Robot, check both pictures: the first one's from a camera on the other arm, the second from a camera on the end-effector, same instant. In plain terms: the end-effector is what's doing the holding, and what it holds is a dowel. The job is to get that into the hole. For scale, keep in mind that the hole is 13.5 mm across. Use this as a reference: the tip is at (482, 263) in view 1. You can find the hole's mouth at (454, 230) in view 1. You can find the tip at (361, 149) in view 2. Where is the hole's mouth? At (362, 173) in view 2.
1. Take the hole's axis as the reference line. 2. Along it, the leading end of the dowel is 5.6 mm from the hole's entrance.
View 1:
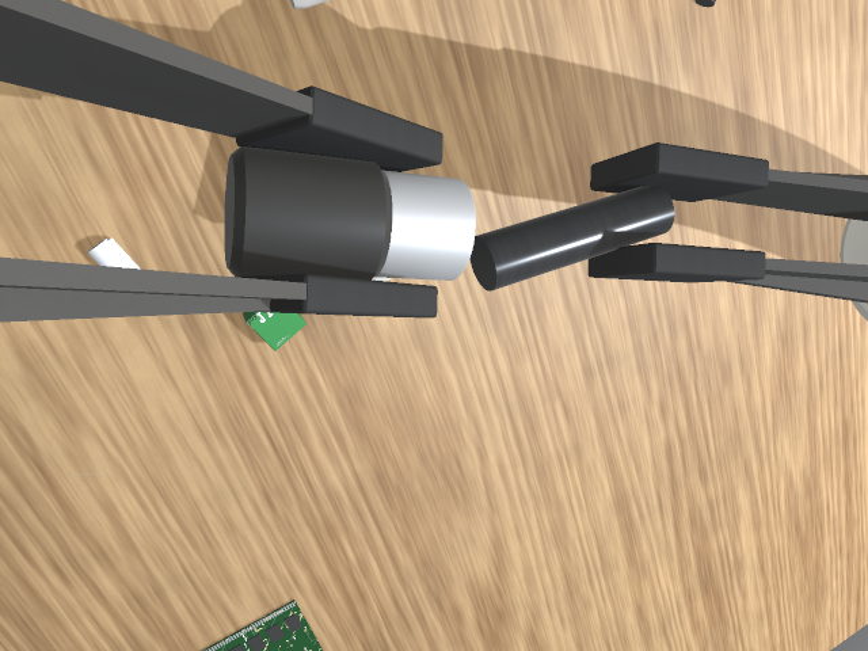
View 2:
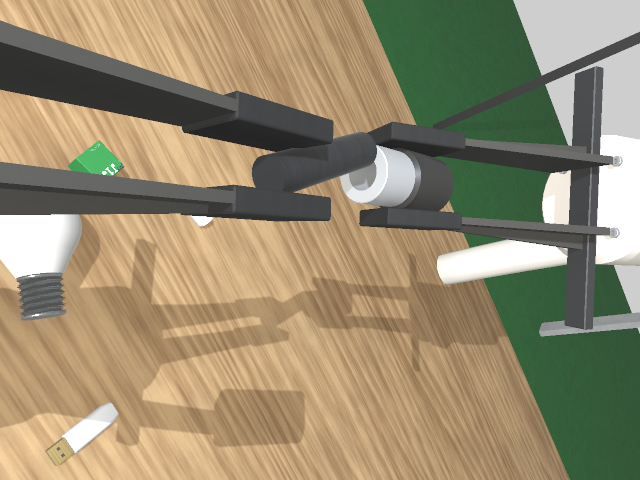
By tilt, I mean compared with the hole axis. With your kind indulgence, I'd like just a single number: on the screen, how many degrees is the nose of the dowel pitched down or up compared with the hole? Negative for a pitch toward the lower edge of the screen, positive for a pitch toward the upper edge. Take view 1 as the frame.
-19°

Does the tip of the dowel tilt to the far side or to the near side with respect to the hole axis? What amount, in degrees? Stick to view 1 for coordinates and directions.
far side, 1°

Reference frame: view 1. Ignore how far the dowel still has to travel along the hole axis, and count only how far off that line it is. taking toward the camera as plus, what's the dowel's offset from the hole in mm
+4.7 mm

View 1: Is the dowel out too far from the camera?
No
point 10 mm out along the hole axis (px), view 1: (492, 233)
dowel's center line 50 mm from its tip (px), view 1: (655, 209)
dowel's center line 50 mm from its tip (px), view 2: (267, 177)
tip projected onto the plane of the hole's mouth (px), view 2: (371, 152)
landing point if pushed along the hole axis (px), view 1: (460, 262)
